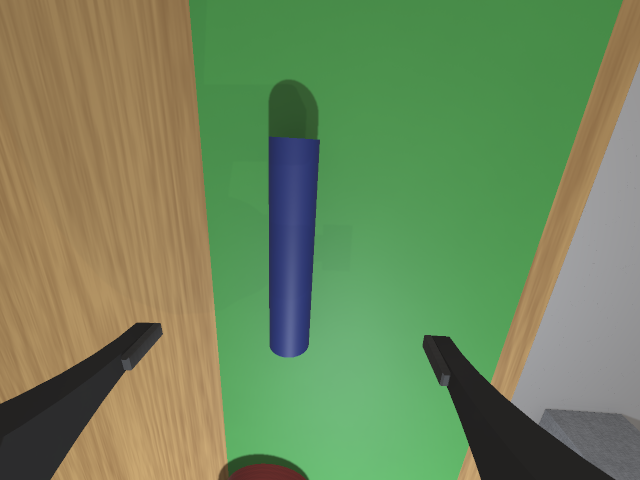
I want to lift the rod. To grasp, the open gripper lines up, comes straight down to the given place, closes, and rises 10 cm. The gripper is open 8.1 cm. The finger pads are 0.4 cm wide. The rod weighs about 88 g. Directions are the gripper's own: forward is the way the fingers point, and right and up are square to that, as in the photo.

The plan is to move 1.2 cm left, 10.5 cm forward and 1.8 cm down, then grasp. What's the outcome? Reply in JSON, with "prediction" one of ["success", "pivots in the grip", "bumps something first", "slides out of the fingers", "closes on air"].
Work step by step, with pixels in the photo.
Open fingertips: [236, 252] and [353, 256]
Their height above the table: 0.7 cm
Way in: clear.
The fingers overlap it by 2.3 cm from their tips.
Width at the pads: 2.8 cm
Once gripped, the pads press on it head-on.
Weight: about 88 g
Center of mass: [291, 254], 0.3 cm horizontally from the middle of where it's gripped
The pads can hold that.
Answer: {"prediction": "success"}

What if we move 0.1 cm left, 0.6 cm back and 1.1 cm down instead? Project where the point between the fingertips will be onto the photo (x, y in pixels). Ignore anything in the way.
[283, 375]

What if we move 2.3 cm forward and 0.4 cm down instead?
[299, 302]

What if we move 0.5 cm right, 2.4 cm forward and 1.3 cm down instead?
[310, 321]

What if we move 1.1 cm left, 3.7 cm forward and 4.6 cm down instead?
[279, 362]

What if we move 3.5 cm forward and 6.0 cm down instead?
[301, 386]

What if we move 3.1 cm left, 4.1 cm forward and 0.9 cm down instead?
[237, 287]

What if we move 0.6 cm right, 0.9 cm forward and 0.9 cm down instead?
[312, 338]
